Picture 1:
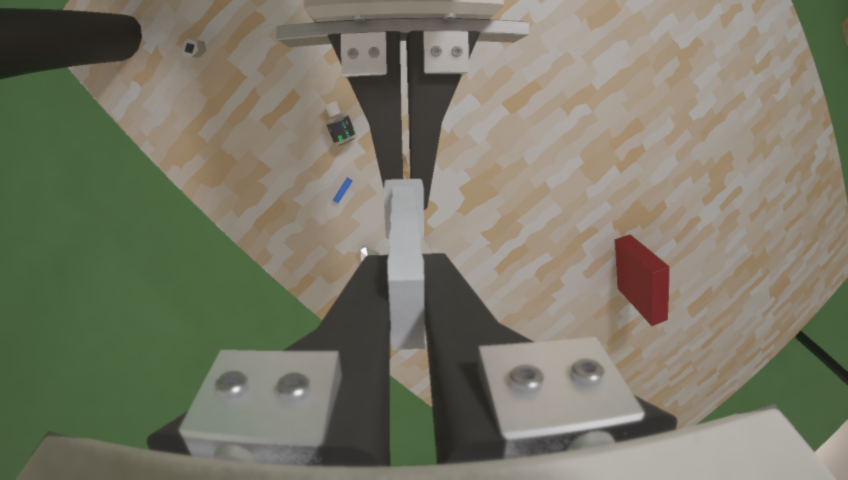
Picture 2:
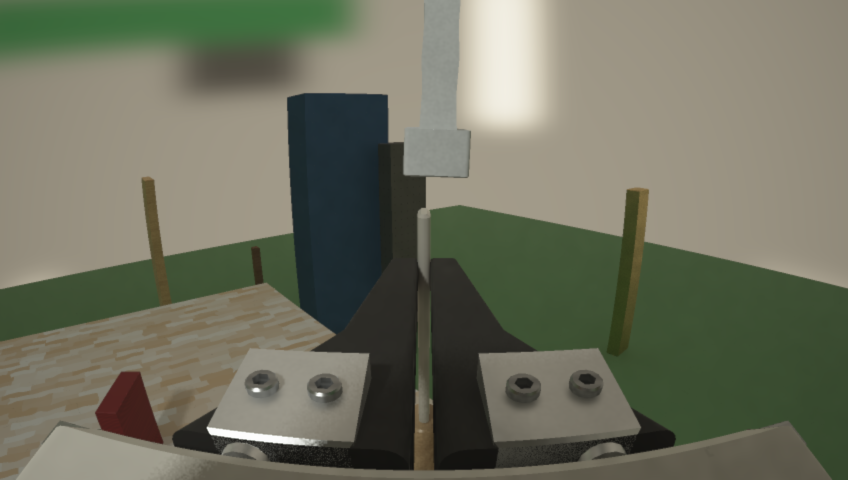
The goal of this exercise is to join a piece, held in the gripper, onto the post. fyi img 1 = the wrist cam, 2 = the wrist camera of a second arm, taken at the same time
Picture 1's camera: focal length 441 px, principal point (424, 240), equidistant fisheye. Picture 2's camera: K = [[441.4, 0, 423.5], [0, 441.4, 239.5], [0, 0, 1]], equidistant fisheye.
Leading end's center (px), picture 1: (403, 204)
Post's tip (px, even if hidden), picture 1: (409, 220)
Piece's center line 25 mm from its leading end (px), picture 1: (404, 228)
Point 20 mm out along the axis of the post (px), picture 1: (412, 237)
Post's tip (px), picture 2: (424, 211)
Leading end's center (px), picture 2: (435, 171)
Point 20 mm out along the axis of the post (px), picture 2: (424, 130)
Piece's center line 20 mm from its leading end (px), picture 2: (438, 82)
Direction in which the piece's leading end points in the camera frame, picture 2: [-0.03, 0.96, 0.27]
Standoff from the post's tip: 11 mm
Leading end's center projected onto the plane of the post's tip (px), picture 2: (434, 220)
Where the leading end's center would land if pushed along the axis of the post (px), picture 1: (402, 196)
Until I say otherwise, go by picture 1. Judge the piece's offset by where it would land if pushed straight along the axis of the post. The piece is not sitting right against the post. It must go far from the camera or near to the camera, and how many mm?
Far from the camera, by 10 mm.
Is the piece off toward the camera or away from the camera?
toward the camera
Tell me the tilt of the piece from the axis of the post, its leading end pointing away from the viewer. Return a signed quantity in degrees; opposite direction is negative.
-1
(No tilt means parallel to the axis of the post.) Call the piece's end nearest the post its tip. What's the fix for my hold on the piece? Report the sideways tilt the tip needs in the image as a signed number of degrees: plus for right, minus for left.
-2°
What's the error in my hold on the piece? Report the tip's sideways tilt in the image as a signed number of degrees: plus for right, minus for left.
2°
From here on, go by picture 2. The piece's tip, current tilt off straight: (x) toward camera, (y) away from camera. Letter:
x
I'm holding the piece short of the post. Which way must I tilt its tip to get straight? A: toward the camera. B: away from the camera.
B
